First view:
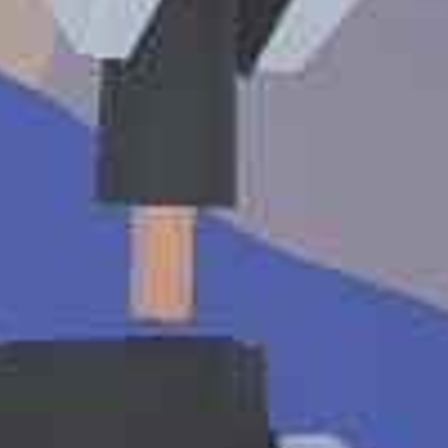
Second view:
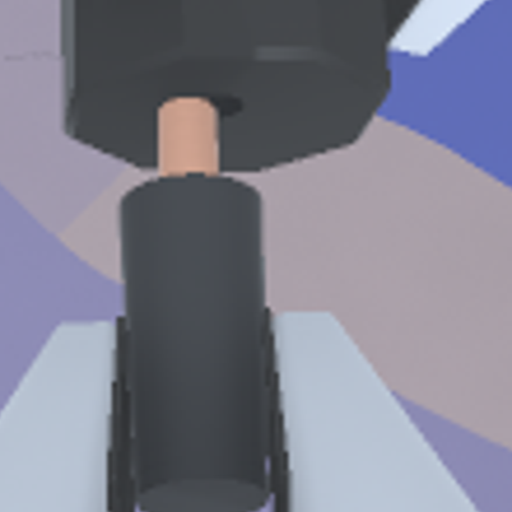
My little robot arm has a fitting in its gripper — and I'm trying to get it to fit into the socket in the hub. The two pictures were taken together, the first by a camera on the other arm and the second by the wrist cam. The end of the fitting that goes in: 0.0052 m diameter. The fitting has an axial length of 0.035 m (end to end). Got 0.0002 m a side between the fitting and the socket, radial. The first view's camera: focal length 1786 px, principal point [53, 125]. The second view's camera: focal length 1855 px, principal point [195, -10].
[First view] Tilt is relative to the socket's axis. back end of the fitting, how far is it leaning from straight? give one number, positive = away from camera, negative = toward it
-6°
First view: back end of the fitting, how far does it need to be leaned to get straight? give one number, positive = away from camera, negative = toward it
+6°
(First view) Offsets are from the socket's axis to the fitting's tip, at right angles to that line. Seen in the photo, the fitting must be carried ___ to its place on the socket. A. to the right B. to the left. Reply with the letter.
B
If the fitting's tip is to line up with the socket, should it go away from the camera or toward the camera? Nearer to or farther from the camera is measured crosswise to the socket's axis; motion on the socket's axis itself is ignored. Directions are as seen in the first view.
away
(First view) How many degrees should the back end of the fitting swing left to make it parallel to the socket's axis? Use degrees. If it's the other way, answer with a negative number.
4
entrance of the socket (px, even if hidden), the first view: [113, 341]
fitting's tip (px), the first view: [160, 317]
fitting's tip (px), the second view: [186, 111]
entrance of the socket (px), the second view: [213, 106]
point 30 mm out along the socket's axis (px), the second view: [230, 439]
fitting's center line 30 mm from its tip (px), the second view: [199, 439]
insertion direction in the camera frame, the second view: [-0.04, -0.90, 0.44]
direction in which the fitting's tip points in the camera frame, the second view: [-0.04, -0.83, 0.56]
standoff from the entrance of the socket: 1.9 mm
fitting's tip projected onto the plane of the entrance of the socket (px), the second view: [185, 92]
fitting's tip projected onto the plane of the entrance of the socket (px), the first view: [161, 339]
